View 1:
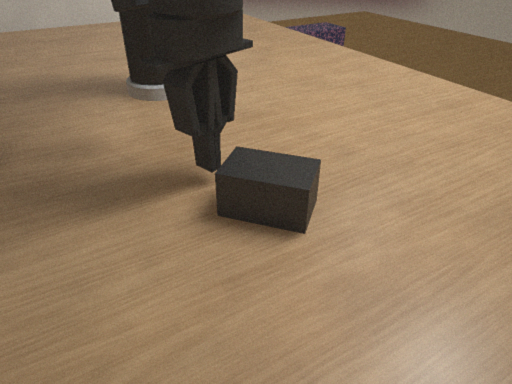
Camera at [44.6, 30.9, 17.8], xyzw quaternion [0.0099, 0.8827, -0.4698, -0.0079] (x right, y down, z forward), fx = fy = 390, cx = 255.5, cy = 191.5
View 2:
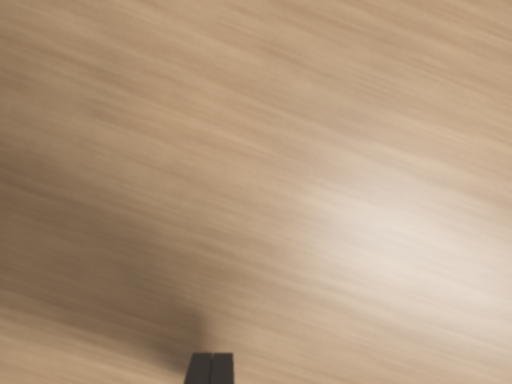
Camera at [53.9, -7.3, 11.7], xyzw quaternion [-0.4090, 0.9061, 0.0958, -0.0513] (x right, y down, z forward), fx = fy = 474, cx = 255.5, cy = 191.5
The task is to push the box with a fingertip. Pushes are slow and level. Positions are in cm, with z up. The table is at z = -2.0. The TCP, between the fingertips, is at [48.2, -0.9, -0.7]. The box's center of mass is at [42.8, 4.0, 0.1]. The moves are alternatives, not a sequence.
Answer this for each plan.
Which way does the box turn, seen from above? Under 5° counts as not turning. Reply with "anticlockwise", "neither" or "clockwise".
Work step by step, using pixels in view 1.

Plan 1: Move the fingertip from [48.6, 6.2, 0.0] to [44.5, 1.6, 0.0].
Center of mass: [269, 187]
Path: [196, 204] to [248, 173]
Looking along the push, its line passes 2.9 cm left of the center of mass.
Pushing on the left turns it clockwise.
Answer: clockwise

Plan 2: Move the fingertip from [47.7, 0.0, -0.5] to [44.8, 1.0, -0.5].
Center of mass: [269, 187]
Path: [213, 169] to [244, 175]
Looking along the push, its line passes 2.1 cm left of the center of mass.
Pushing on the left turns it clockwise.
Answer: clockwise

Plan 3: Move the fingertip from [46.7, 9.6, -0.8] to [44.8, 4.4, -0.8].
Center of mass: [269, 187]
Path: [218, 241] to [244, 199]
Looking along the push, its line passes 1.8 cm left of the center of mass.
Pushing on the left turns it clockwise.
Answer: clockwise

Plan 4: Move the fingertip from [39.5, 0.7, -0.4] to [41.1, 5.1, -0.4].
Center of mass: [269, 187]
Path: [302, 172] to [290, 200]
Looking along the push, its line passes 2.0 cm left of the center of mass.
Pushing on the left turns it clockwise.
Answer: clockwise

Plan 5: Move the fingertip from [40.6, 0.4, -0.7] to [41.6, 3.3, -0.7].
Center of mass: [269, 187]
Path: [290, 173] to [281, 191]
Looking along the push, its line passes 0.9 cm left of the center of mass.
Pushing on the left turns it clockwise.
Answer: clockwise

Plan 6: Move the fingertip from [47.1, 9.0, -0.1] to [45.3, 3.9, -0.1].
Center of mass: [269, 187]
Path: [212, 228] to [238, 189]
Looking along the push, its line passes 2.4 cm left of the center of mass.
Pushing on the left turns it clockwise.
Answer: clockwise
